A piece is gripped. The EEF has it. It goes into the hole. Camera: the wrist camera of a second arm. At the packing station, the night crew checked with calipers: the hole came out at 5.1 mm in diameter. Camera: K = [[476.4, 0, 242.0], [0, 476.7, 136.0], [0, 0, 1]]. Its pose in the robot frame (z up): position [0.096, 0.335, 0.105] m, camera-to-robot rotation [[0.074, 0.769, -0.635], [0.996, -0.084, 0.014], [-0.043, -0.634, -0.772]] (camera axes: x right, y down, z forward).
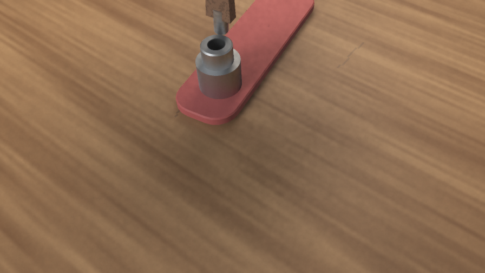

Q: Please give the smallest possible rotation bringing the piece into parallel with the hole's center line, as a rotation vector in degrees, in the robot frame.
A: [2, -1, 0]

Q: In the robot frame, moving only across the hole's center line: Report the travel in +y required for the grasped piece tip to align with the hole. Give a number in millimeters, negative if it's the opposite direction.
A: -1.8

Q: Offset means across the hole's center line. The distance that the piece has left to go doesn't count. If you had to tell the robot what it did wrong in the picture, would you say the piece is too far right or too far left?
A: I'd say it's too far right.

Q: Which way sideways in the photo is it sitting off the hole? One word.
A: right

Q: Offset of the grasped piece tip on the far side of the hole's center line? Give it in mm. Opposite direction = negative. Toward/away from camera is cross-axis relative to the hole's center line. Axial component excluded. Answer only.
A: 4.2

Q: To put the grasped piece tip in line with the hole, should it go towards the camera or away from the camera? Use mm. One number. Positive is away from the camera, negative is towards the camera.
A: -4.2

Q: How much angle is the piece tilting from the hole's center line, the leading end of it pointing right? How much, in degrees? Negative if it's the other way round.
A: -2

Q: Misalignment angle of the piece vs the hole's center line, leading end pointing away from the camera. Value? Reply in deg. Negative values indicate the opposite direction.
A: 1

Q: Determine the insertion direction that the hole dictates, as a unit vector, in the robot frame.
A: [0.00, 0.00, -1.00]

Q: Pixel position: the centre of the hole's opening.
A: [216, 44]

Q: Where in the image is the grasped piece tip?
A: [221, 30]

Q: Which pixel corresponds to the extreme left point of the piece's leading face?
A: [214, 30]

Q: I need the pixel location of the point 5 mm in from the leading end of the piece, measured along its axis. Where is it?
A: [220, 16]

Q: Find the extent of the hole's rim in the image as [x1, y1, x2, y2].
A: [207, 38, 224, 49]

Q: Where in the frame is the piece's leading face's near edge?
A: [221, 35]

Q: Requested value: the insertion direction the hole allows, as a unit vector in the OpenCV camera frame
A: [0.04, 0.63, 0.77]

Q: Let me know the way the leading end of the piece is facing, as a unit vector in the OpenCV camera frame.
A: [0.00, 0.62, 0.78]

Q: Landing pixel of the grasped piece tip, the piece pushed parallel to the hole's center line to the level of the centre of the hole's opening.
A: [221, 34]

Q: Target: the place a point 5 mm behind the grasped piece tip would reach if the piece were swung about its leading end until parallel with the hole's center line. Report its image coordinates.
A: [220, 16]

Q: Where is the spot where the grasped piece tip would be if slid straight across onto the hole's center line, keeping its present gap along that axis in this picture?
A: [215, 40]
